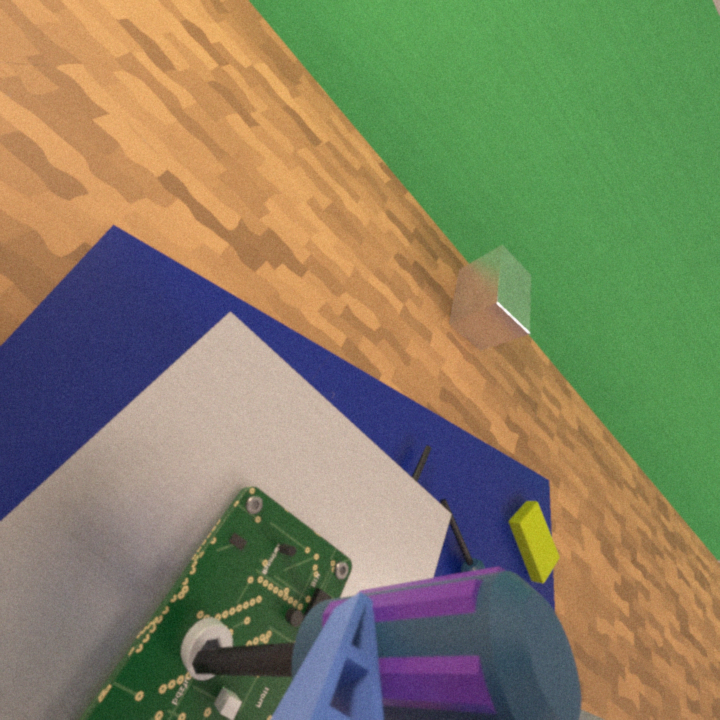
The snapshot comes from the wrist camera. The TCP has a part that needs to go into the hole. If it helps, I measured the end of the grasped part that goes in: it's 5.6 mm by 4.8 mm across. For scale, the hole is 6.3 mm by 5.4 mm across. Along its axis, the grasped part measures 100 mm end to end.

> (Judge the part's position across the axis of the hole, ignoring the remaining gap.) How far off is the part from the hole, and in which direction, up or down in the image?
1 mm down

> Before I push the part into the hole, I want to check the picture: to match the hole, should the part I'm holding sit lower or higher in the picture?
higher

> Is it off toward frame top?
No

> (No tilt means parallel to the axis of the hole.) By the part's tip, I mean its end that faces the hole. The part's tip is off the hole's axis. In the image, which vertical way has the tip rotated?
Down

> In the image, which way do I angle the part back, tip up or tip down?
Tip up

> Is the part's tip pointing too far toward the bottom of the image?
Yes

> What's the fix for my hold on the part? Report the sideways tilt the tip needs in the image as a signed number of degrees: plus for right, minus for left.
9°

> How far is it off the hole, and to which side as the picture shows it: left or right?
3 mm to the left

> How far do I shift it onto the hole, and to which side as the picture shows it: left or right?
3 mm to the right

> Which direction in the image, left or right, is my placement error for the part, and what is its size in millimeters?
Left, 3 mm
